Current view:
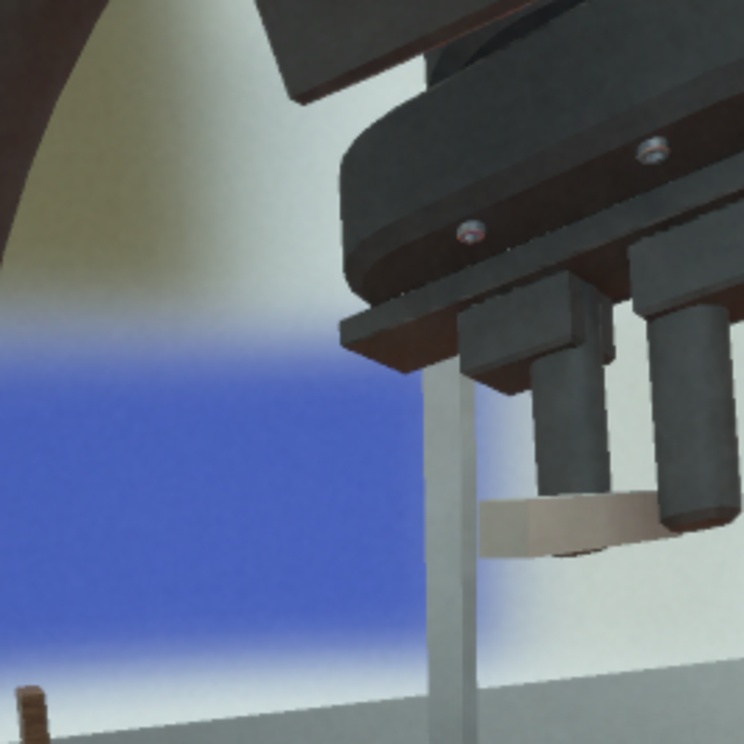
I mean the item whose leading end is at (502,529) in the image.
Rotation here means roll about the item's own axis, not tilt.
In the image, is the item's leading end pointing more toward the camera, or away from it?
toward
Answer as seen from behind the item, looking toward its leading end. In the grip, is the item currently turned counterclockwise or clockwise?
counterclockwise
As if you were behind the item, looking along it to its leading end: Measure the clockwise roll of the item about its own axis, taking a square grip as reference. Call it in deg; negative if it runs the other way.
-12
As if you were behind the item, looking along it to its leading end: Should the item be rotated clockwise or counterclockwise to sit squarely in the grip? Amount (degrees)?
12 degrees clockwise
